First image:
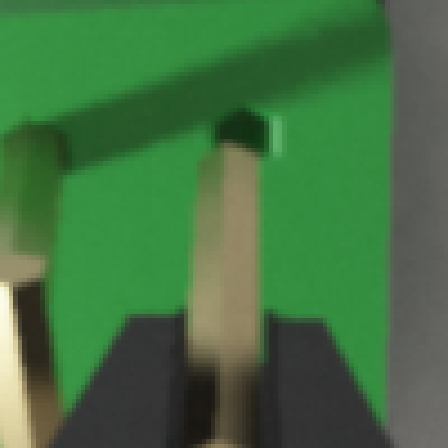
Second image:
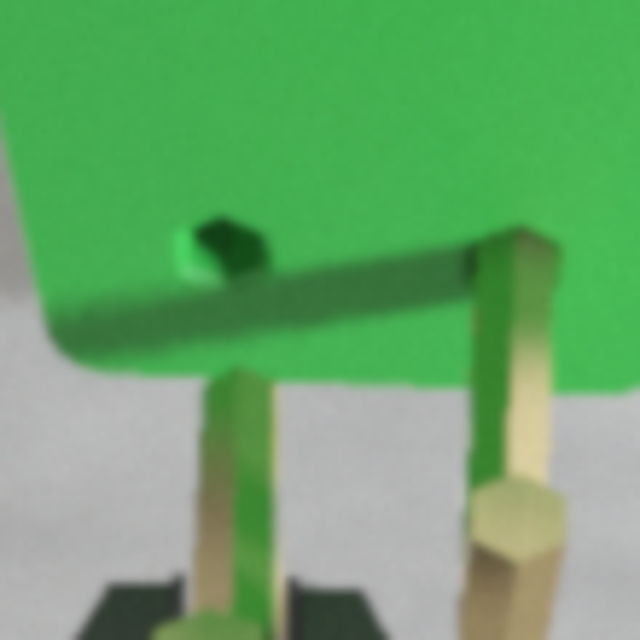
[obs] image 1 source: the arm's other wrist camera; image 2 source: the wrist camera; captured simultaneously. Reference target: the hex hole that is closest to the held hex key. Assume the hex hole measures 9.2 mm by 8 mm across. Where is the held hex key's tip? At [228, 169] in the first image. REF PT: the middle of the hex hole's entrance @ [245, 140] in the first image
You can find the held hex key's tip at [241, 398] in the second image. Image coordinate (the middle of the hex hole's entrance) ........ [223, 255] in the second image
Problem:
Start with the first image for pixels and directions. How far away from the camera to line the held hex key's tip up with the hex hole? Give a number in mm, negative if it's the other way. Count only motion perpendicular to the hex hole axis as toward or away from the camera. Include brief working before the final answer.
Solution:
The first image: tip at [228, 169], hex hole at [245, 140]
The second image: tip at [241, 398], hex hole at [223, 255]
Let g be the gap along the axis, d the offset away from the first image's camera, and s the offset to the right in the first image
s ≈ -2.9 mm
In the first image it looks 3.0 mm out along the axis: 0.36 g + 0.93 d + 0.02 s = 3.0
In the second image it looks 13.3 mm out along the axis: 0.72 g - 0.66 d + 0.22 s = 13.3
Solving: g = 16.5 mm, d = -3.1 mm
Final answer: 3.1

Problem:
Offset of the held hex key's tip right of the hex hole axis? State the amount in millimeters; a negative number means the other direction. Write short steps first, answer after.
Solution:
Tip at [228, 169], hex hole at [245, 140]
Gap along the axis ≈ 16.5 mm
Pushed straight in, it lands at [220, 125]
Its miss has a component of 20.9 px left
Scale that way ≈ 7.15 px/mm
Offset = 20.9 / 7.15 = 2.9 mm
Final answer: -2.9

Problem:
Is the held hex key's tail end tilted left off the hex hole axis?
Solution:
yes

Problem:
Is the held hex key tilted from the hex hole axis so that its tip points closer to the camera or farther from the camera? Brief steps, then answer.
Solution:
Tip at [228, 169]
30 mm back along its center line: [225, 327]
If it were straight, that would be at [248, 271]
The difference has a component of 53.8 px farther from the camera
At about 8.0 px/mm, that's 53.8 / 8.0 = 6.7 mm
Its tail end leans asin(6.7 / 30) = 13° that way, so its tip points closer to the camera
Final answer: closer
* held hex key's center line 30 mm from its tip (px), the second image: [236, 603]
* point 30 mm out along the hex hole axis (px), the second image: [190, 490]
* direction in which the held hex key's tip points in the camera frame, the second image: [0.02, -0.74, 0.67]
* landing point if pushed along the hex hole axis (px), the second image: [257, 274]

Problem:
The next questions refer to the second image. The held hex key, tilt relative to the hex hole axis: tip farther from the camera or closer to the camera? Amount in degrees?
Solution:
farther, 15°

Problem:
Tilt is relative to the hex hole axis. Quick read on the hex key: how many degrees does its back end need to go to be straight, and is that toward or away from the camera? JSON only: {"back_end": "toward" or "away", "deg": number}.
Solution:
{"back_end": "away", "deg": 15}
